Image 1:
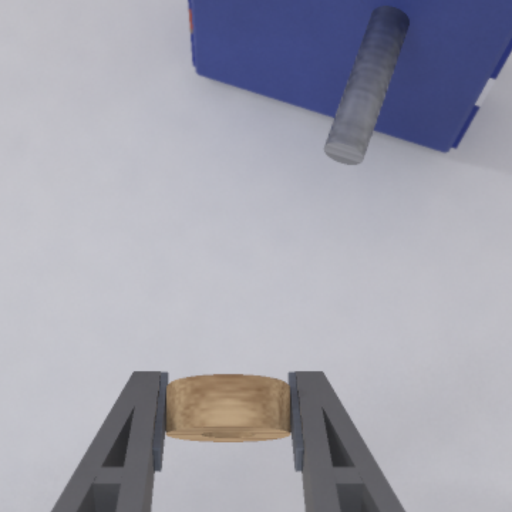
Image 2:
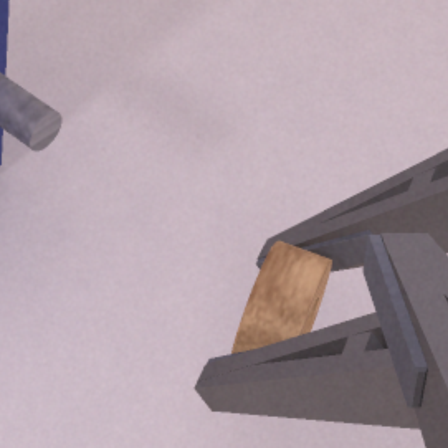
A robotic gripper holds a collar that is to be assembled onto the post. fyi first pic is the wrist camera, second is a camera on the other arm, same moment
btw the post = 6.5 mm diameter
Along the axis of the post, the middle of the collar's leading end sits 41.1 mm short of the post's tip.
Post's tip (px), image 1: (343, 154)
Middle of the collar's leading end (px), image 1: (228, 385)
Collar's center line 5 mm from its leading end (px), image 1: (228, 420)
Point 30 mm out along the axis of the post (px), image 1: (283, 327)
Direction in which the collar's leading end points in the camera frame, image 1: [0.00, -0.96, 0.27]
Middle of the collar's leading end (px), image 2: (253, 306)
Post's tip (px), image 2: (46, 131)
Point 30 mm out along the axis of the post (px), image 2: (208, 245)
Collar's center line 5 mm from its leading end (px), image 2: (291, 320)
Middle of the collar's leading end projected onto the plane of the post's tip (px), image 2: (23, 142)
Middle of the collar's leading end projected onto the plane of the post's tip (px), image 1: (315, 142)
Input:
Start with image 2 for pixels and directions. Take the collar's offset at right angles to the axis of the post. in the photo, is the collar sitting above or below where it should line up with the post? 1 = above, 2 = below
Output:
2
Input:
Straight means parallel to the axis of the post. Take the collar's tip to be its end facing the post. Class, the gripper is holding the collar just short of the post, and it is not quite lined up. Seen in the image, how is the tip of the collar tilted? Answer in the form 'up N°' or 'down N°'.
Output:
down 14.8°
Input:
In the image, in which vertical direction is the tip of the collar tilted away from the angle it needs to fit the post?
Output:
Down
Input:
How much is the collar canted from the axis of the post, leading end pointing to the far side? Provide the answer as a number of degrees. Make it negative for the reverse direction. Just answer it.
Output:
-12.9
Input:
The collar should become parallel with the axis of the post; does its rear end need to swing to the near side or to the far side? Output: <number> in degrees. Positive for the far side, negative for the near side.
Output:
-12.9
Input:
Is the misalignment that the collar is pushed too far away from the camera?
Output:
No
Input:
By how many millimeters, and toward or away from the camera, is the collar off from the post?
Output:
3.7 mm toward the camera.
